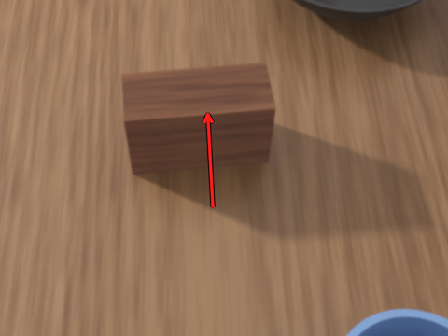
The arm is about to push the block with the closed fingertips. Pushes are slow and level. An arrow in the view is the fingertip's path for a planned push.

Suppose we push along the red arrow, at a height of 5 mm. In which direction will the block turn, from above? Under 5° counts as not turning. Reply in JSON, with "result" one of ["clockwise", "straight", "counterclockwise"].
{"result": "counterclockwise"}
